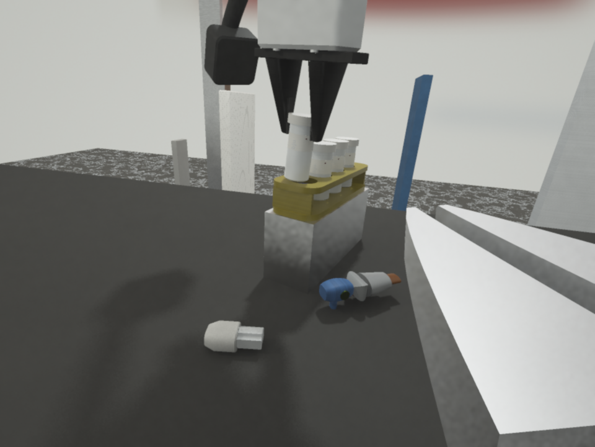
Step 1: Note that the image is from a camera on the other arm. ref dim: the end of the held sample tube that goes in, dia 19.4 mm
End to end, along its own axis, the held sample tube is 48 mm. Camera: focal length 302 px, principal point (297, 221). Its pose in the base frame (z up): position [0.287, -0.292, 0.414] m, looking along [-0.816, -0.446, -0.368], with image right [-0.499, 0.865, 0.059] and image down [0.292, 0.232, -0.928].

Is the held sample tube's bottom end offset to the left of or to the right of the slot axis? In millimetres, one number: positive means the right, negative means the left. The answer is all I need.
-6

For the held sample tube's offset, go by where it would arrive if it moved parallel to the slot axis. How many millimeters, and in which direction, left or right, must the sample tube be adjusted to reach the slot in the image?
6 mm, right

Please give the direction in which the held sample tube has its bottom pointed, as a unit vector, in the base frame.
[-0.01, -0.09, -1.00]

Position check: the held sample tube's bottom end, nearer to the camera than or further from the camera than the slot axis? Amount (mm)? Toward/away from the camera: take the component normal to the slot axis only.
Unclear from this view: probably between 10 mm nearer and 4 mm further. I'd look again from closer, or from another side.

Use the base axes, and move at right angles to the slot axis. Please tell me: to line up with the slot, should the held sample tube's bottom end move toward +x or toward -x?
-x

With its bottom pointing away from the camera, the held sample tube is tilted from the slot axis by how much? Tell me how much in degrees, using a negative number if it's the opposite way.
3

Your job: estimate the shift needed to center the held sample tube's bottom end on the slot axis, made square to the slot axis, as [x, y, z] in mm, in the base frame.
[-2.5, 5.9, 0.0]

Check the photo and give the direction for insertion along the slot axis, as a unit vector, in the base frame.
[0.00, 0.00, -1.00]

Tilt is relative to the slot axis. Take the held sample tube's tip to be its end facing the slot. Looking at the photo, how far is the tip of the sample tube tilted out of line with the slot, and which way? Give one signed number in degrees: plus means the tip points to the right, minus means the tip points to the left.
-4°

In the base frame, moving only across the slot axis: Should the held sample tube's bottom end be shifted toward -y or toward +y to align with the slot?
+y
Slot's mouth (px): (304, 180)
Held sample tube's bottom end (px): (296, 178)
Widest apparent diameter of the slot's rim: 27 px
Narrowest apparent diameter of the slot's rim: 7 px
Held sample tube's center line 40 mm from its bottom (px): (303, 126)
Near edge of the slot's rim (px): (304, 183)
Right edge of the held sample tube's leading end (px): (307, 179)
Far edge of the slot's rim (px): (304, 177)
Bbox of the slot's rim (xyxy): [290, 177, 317, 183]
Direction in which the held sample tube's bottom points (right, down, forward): [-0.13, 0.90, 0.41]
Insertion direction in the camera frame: [-0.06, 0.93, 0.37]
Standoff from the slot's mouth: 1 mm
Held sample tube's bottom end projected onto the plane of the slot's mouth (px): (296, 179)
